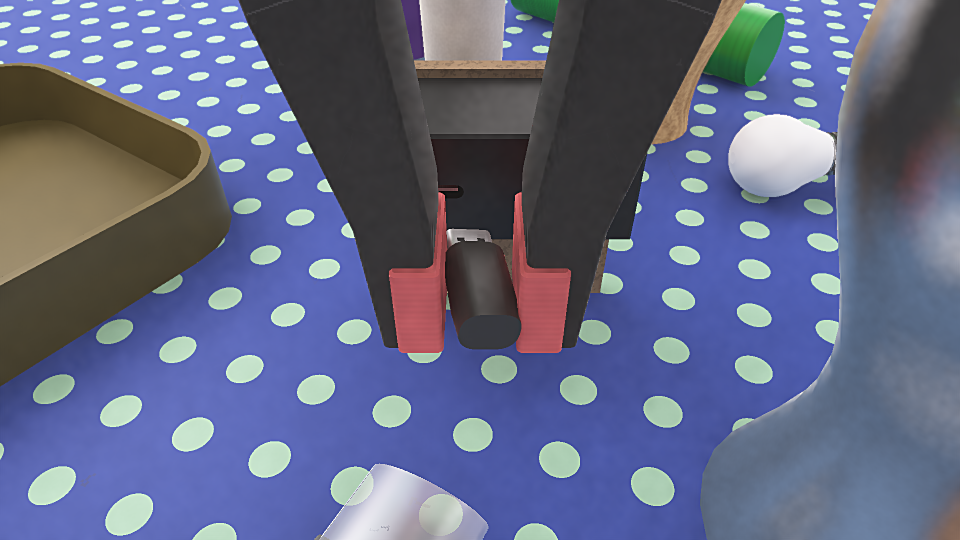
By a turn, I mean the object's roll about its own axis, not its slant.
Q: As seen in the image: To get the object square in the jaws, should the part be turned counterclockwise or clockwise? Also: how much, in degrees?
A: 9° counterclockwise

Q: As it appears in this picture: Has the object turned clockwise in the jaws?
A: yes

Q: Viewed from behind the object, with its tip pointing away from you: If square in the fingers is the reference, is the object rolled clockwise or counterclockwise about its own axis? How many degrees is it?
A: 9° clockwise

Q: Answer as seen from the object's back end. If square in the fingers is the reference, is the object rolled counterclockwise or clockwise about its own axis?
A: clockwise
